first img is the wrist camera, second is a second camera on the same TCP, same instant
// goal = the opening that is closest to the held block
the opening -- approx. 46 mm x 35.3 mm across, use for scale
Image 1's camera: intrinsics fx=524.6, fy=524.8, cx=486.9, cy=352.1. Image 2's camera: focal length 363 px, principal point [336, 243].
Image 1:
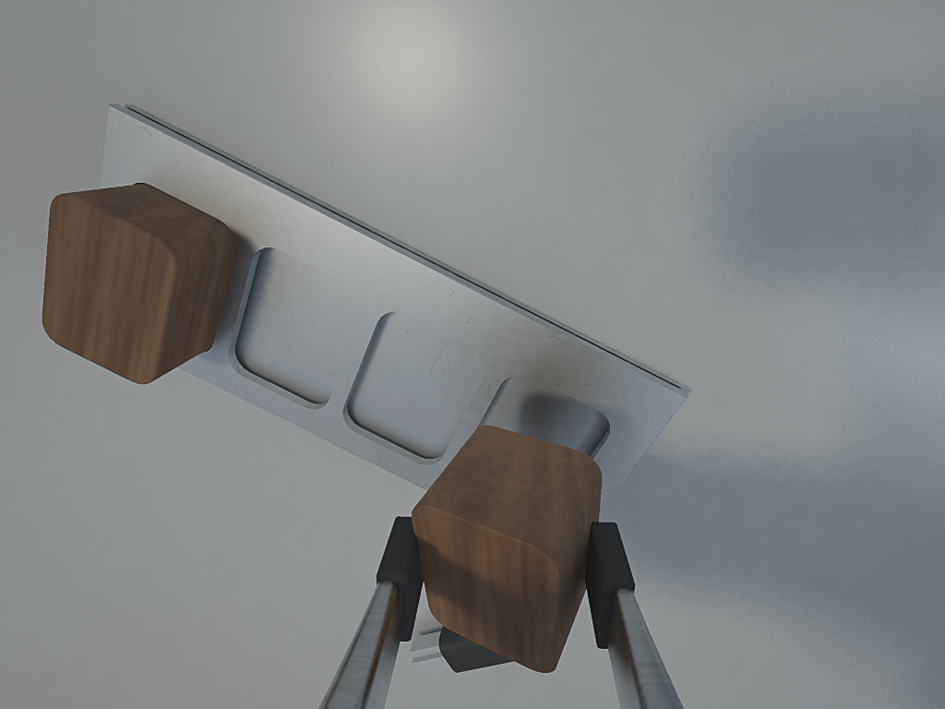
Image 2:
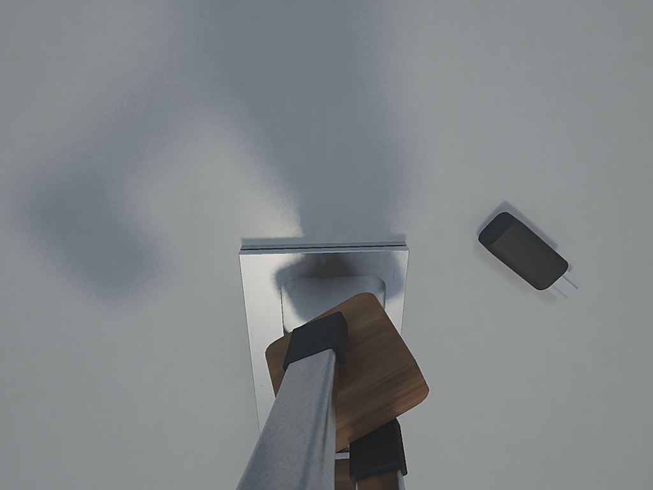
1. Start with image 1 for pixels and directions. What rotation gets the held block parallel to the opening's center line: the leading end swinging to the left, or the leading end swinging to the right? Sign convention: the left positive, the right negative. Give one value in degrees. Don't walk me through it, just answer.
17
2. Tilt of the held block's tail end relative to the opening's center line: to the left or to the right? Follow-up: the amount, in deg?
17° left
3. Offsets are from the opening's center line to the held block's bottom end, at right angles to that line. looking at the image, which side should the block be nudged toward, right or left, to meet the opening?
left
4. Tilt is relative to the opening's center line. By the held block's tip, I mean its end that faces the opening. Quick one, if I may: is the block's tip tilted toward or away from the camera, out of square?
Toward
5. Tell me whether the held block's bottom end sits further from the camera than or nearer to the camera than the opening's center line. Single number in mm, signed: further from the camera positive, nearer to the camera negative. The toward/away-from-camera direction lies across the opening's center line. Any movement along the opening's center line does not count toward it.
-1.0
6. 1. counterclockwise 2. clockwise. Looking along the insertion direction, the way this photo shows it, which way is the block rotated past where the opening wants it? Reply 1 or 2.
1
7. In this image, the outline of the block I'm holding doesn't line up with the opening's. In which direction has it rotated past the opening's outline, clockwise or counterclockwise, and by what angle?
Counterclockwise, 25°.
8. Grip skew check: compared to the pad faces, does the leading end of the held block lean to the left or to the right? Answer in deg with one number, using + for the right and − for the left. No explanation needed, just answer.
25
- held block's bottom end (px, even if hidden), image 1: [535, 501]
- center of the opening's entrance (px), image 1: [529, 451]
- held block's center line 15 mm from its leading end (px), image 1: [511, 545]
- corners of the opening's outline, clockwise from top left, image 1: [510, 366], [619, 421], [545, 527], [448, 479]
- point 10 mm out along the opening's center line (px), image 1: [525, 471]
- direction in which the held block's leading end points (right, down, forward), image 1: [0.46, -0.49, 0.74]
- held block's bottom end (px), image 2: [332, 341]
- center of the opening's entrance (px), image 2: [333, 311]
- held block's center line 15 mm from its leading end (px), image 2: [346, 374]
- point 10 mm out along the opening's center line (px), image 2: [335, 325]
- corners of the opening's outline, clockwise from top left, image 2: [279, 278], [387, 275], [382, 341], [284, 345]
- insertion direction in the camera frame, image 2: [-0.07, -0.41, 0.91]
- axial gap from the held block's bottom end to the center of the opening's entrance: 24.1 mm
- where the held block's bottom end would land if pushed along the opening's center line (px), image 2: [328, 305]
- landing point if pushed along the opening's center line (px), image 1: [542, 451]
